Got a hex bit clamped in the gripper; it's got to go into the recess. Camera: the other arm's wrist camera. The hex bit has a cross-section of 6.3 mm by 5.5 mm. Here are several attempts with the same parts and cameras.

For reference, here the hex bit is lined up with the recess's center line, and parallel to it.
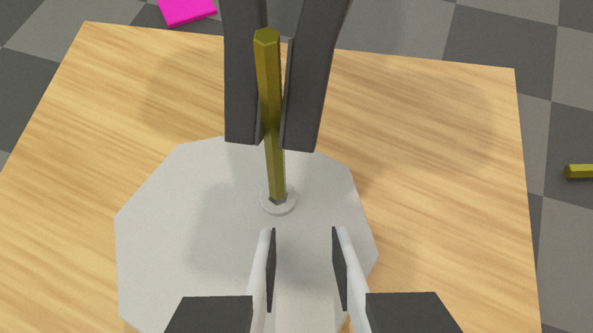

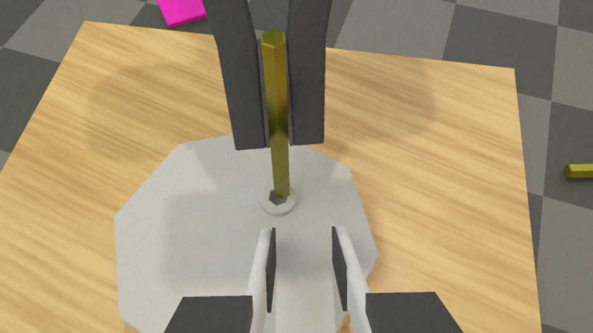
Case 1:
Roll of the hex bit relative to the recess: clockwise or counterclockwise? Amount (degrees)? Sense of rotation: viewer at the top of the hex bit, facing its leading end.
14° counterclockwise
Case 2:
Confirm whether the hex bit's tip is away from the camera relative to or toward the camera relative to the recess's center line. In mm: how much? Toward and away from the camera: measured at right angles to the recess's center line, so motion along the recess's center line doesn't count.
1.5 mm away
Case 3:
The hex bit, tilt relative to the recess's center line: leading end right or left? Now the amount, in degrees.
0°
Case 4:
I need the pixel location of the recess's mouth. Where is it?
x=278, y=196
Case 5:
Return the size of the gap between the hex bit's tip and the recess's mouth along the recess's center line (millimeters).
0.2

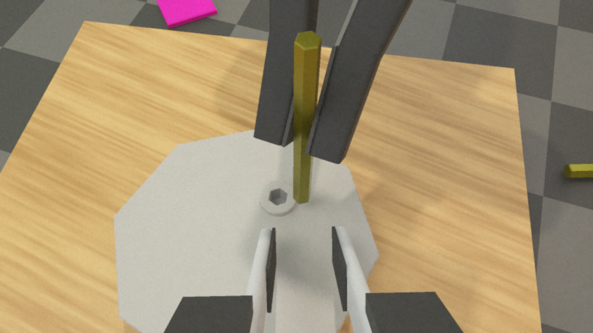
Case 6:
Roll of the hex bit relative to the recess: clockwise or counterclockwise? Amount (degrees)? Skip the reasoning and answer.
7° clockwise
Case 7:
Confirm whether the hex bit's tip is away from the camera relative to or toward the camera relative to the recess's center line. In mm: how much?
2.2 mm toward
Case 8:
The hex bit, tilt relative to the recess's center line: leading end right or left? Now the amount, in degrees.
1° left
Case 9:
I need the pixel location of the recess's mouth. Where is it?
x=278, y=196
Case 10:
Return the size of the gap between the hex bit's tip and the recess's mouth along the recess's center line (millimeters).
3.2

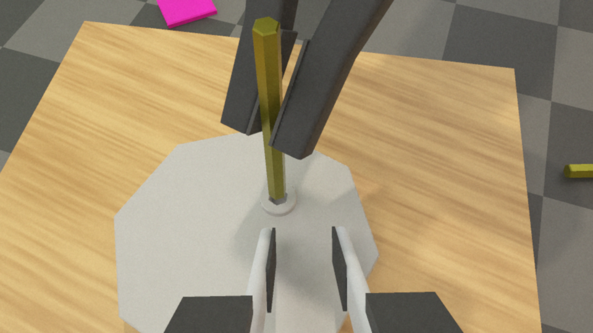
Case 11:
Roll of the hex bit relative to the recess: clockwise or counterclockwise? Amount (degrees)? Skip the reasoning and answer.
2° clockwise
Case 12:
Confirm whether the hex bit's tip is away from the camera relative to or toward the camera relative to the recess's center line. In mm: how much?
1.6 mm toward
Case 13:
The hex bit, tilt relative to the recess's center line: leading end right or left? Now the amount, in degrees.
0°
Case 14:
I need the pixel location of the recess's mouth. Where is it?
x=278, y=196
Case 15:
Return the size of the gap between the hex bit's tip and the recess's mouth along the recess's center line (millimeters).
5.9

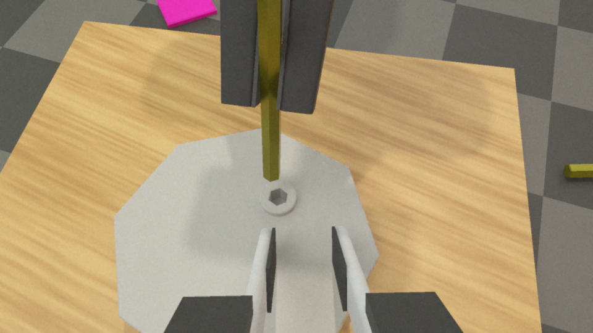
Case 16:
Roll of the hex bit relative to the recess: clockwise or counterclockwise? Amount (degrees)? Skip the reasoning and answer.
0°
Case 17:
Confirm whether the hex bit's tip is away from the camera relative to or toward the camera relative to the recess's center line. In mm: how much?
3.5 mm away
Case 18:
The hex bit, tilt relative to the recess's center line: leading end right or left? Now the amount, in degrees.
3° left
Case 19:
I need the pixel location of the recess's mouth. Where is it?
x=278, y=196
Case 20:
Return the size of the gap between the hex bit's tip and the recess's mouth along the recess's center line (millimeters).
9.4

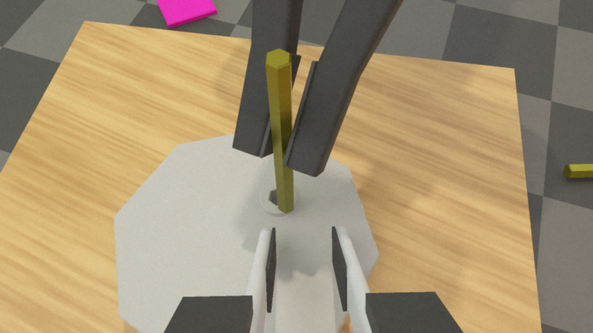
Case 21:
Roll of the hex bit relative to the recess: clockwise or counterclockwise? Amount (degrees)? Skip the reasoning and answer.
6° counterclockwise
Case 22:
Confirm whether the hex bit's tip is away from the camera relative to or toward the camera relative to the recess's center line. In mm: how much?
4.2 mm toward
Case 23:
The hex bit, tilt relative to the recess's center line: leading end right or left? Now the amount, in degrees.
0°
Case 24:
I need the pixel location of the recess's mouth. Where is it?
x=278, y=196
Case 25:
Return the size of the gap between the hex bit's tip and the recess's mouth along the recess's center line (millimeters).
0.2

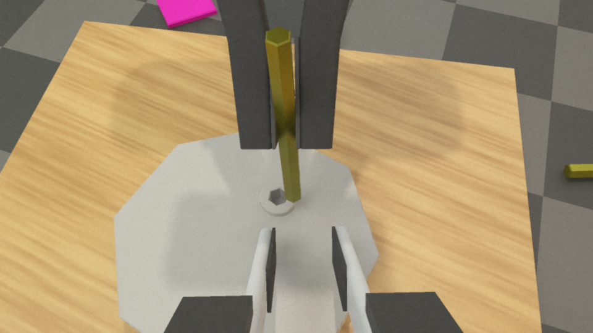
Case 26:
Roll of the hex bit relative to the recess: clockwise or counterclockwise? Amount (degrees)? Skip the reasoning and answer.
8° counterclockwise
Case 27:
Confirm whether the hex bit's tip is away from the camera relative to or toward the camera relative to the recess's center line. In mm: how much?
1.8 mm toward
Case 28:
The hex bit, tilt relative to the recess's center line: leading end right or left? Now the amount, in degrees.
2° right
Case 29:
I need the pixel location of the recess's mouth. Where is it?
x=278, y=196
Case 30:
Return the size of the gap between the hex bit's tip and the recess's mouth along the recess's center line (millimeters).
3.4
